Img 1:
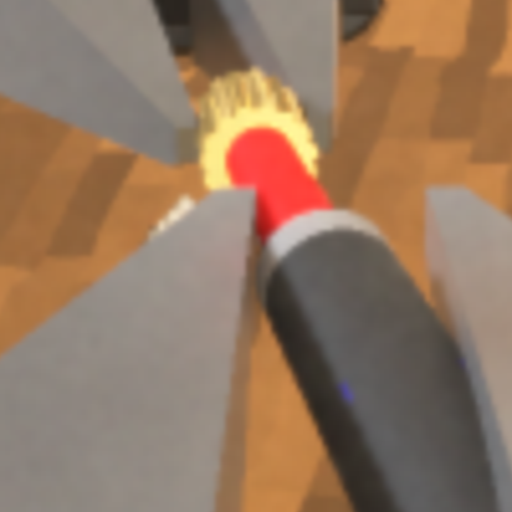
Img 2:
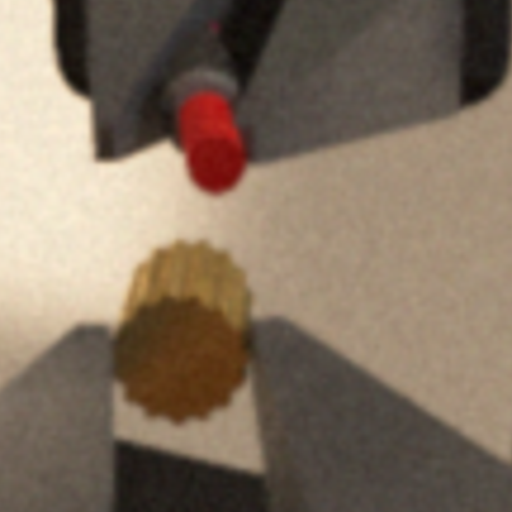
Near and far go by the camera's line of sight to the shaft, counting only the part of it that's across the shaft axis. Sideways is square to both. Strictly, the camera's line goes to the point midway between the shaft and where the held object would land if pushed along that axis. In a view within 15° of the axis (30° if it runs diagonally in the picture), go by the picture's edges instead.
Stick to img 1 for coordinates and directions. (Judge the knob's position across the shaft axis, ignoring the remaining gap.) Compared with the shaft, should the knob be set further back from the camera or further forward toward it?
Further forward
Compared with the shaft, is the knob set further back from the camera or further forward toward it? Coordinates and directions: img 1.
Further back
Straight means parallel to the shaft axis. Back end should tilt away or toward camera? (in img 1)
toward
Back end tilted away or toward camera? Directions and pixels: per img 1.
away
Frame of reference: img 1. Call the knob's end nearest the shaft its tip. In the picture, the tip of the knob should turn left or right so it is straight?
right
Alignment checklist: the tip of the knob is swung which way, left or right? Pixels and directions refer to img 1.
left
